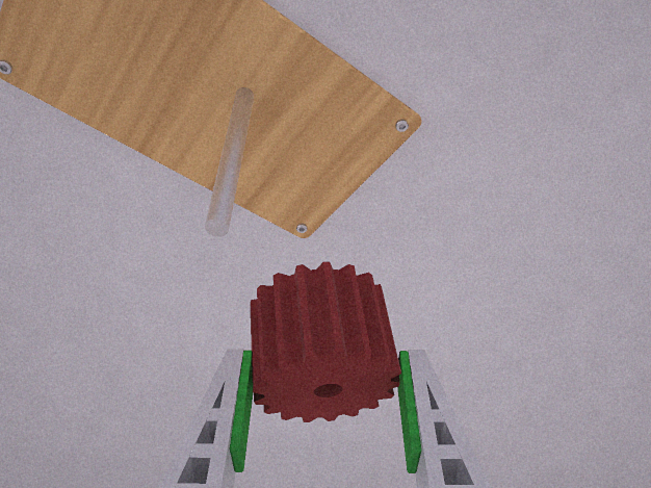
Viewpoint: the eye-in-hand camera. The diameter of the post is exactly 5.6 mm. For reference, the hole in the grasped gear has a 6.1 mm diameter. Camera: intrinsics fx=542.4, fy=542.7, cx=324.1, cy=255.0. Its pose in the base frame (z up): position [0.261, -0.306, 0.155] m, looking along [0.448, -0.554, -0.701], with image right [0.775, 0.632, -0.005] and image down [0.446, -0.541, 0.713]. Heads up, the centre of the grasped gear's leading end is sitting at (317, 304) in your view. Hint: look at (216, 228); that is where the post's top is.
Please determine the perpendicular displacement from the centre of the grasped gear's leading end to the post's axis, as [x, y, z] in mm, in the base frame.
[-26.4, -4.4, 0.0]
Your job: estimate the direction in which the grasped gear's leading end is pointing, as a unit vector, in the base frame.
[-0.14, -0.02, -0.99]
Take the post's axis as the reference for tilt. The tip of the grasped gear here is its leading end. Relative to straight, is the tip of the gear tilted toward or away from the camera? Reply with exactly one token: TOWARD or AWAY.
TOWARD
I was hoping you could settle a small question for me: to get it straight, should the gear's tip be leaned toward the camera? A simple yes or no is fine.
No
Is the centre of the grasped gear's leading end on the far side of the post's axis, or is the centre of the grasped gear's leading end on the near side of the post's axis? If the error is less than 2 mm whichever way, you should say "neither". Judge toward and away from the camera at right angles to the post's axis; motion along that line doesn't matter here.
far side
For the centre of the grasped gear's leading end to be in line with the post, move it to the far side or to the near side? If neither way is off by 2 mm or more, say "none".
near side
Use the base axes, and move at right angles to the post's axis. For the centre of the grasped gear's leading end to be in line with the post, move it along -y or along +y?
-y
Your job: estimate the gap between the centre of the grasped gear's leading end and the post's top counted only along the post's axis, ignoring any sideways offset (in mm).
12 mm
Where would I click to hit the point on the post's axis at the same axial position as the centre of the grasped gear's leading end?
(208, 264)
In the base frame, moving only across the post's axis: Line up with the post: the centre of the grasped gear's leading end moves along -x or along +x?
-x
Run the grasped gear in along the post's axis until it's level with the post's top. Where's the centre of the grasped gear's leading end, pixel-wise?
(317, 268)
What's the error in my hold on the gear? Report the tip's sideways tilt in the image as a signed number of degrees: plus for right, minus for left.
-7°
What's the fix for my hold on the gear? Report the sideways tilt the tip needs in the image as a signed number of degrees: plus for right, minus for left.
7°
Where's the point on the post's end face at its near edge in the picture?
(216, 219)
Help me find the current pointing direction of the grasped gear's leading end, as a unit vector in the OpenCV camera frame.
[-0.11, -0.76, 0.64]
